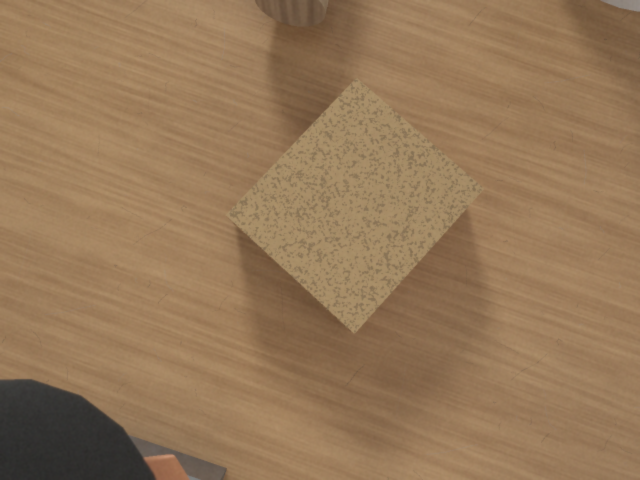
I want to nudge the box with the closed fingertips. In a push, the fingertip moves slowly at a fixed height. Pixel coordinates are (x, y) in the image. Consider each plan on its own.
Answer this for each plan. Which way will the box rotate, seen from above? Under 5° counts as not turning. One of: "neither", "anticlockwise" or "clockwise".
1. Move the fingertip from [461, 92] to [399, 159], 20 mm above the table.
neither
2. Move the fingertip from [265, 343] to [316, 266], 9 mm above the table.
neither
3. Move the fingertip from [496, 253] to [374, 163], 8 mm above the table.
anticlockwise
